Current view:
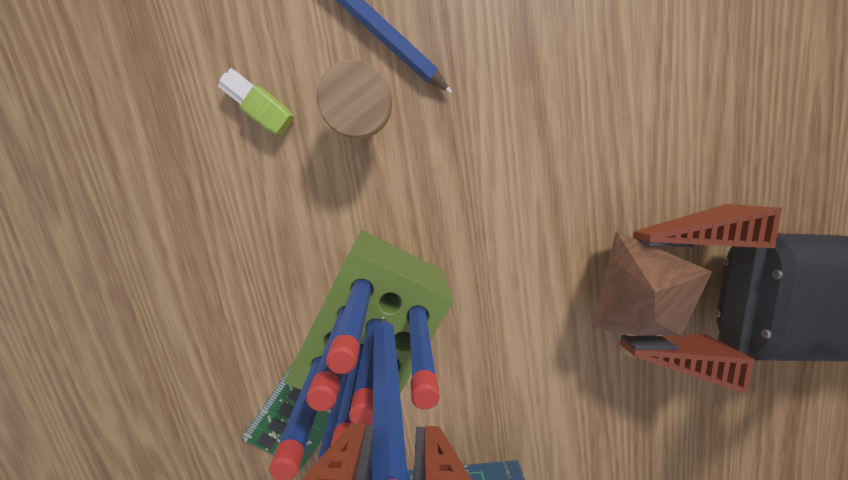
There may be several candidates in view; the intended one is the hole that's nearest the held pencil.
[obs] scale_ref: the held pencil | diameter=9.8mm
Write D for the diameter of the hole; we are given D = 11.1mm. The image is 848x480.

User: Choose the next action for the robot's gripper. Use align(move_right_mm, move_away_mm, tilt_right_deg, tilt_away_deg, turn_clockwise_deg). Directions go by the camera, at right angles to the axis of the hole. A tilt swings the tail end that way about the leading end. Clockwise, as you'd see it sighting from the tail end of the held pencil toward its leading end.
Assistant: align(2.5, -2.8, -4, 0, 0)
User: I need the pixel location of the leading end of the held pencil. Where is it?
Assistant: (383, 318)
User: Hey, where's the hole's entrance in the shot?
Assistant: (390, 303)
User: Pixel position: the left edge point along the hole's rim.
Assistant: (379, 302)
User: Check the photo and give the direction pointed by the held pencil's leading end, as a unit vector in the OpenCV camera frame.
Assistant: [-0.13, -0.25, 0.96]
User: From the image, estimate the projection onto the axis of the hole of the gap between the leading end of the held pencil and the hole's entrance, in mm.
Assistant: 12 mm
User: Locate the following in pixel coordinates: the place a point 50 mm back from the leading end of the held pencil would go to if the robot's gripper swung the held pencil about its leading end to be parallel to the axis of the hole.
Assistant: (377, 377)
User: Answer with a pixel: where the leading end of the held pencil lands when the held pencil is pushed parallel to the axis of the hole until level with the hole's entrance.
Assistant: (384, 308)
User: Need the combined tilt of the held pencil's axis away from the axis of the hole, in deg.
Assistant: 4°
